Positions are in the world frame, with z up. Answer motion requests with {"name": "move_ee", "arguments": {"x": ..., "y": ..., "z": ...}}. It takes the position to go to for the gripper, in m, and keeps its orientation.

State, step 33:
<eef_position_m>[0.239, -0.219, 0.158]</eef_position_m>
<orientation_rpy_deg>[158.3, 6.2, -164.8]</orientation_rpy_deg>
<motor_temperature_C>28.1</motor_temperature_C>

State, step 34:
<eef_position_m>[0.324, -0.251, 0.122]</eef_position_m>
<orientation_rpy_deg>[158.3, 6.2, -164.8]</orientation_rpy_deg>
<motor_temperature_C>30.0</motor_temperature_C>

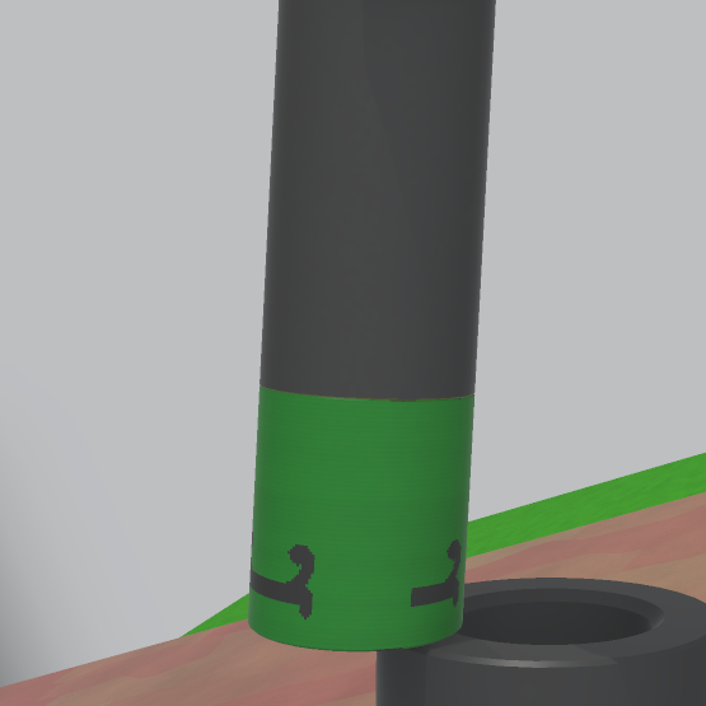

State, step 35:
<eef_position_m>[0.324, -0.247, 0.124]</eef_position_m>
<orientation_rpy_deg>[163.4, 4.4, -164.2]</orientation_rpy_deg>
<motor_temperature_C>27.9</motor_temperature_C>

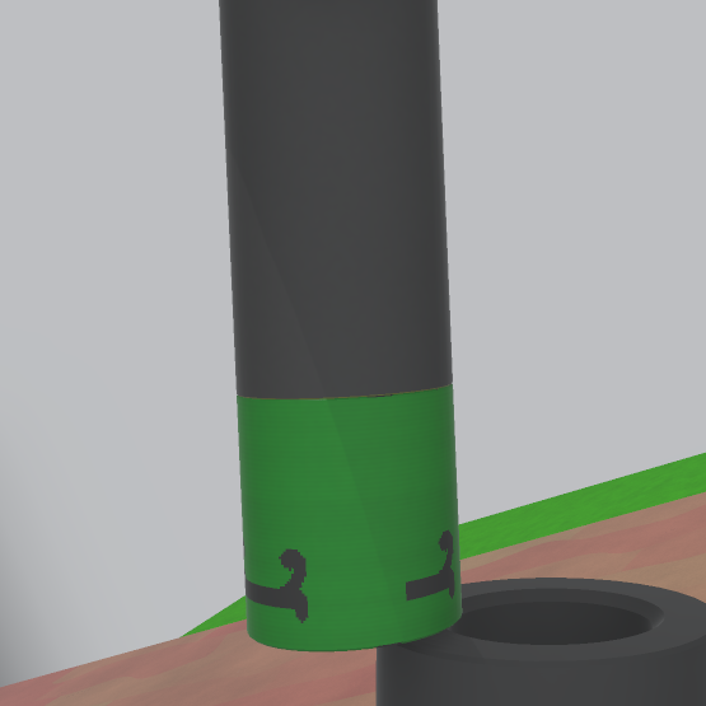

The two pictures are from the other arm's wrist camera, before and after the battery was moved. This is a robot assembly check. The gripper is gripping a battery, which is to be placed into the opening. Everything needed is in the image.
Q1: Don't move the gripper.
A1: {"name": "move_ee", "arguments": {"x": 0.324, "y": -0.247, "z": 0.124}}
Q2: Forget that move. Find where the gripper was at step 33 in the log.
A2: [0.239, -0.219, 0.158]
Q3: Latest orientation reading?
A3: [163.4, 4.4, -164.2]
